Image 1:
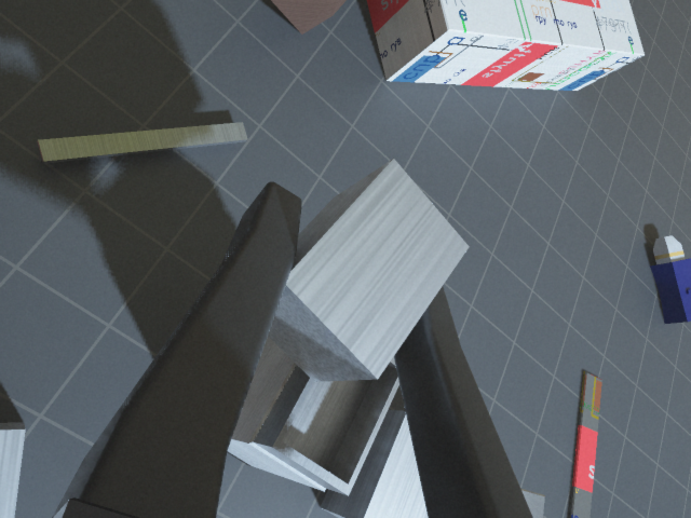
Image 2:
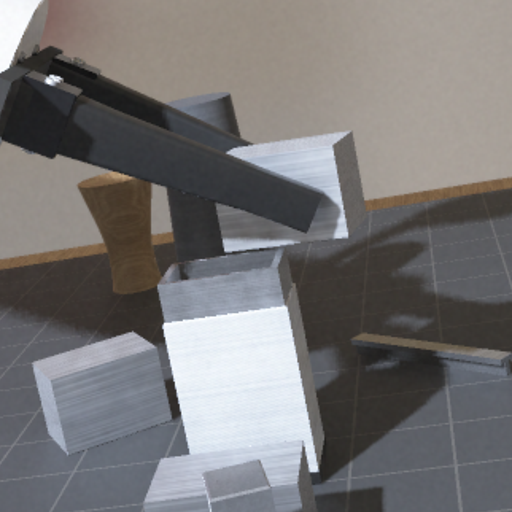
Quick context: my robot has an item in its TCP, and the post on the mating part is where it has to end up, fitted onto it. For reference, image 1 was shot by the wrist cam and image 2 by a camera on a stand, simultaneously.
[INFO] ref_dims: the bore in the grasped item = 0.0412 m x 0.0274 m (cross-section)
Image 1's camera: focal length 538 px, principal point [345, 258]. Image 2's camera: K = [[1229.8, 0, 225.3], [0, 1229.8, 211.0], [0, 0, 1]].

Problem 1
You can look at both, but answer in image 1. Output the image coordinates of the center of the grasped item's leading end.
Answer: [323, 285]
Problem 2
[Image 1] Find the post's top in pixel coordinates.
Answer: [346, 402]
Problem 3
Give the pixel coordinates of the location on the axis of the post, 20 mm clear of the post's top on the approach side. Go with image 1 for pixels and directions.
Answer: [388, 405]
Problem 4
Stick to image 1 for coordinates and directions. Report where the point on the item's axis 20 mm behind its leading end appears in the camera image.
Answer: [361, 271]
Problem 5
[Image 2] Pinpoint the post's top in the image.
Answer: [222, 265]
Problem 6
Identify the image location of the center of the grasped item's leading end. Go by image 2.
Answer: [297, 234]
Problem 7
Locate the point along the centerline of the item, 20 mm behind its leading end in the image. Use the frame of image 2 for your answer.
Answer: [286, 178]
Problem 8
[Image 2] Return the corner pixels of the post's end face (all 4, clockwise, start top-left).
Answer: [172, 263], [285, 246], [277, 267], [157, 285]
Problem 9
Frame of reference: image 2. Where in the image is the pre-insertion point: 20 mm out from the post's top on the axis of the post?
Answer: [210, 207]
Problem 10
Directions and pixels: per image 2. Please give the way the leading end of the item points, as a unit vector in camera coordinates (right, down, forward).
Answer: [0.19, 0.97, 0.17]
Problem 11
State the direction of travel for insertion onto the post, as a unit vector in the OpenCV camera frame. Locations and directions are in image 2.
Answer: [0.19, 0.96, 0.20]
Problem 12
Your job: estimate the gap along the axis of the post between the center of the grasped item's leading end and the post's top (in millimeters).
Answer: 1.0
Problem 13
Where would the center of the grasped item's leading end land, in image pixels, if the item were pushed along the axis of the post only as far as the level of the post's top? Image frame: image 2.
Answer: [297, 237]
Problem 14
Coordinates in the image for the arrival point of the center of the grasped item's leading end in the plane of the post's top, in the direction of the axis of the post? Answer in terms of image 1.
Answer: [322, 285]
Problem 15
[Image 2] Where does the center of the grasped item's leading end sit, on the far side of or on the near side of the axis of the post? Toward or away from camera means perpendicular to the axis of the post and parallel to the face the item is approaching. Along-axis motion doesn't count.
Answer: far side
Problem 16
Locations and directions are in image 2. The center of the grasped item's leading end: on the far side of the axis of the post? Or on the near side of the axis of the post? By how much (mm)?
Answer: 18.9 mm to the far side
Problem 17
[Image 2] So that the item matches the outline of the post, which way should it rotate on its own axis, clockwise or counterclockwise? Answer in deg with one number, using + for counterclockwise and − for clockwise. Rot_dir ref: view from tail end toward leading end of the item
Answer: 10
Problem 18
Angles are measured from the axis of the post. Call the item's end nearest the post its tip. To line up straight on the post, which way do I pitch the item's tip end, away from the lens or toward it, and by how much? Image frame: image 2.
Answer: Away from the lens, 2°
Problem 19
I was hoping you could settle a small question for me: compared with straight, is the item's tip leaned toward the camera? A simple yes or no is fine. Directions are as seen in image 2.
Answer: Yes
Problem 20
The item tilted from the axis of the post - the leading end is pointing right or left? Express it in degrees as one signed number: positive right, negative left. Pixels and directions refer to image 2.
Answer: 0
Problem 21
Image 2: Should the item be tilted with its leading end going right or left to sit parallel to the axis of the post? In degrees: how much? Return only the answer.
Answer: 0°
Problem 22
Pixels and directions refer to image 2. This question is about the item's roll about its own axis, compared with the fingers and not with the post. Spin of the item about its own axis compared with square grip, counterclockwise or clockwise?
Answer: clockwise
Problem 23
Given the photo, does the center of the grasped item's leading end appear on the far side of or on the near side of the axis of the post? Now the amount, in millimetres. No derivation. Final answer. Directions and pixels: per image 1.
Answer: 3.1 mm to the near side
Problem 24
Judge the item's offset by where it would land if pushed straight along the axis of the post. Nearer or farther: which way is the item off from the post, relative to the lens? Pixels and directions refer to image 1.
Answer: Nearer
